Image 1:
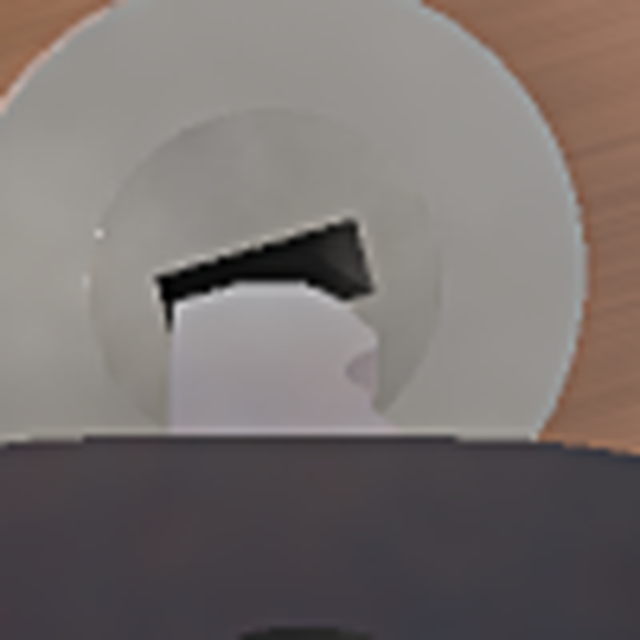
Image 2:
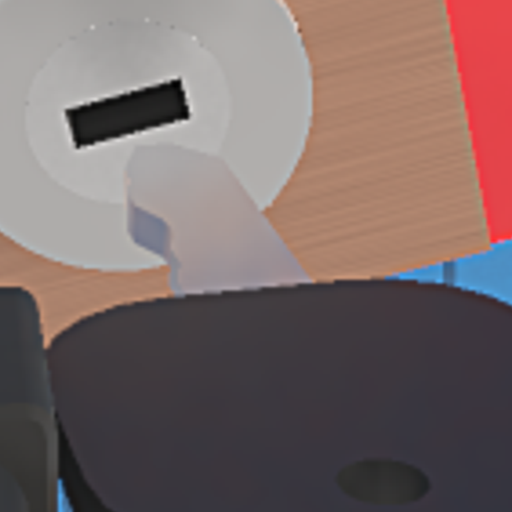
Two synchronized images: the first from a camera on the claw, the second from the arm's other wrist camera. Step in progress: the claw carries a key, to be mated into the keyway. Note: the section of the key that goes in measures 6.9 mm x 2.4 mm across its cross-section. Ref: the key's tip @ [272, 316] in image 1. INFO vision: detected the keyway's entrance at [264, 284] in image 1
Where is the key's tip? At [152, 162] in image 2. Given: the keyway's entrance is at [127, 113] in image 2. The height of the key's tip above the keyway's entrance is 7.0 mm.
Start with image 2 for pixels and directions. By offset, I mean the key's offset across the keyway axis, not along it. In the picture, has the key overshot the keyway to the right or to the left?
It has overshot to the right.
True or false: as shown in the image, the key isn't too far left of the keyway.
True
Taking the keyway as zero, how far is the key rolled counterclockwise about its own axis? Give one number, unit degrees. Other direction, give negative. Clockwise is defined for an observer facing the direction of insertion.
-15
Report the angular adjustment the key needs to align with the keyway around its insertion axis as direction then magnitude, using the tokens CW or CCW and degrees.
CCW 15
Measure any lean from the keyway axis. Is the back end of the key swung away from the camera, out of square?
No
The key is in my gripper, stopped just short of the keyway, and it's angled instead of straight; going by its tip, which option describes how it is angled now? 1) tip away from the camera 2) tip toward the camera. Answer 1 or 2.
1
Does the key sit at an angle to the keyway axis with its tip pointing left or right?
left
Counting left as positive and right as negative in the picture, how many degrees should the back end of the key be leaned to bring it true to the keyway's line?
9°
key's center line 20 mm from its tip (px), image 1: [286, 474]
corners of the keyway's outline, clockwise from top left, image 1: [154, 275], [354, 217], [375, 293], [175, 351]
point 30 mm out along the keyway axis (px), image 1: [435, 411]
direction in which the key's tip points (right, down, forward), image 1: [0.19, -0.27, 0.94]
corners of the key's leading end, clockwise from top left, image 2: [135, 146], [169, 143], [168, 179], [135, 182]
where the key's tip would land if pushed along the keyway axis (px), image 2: [141, 109]
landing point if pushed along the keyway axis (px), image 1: [240, 291]
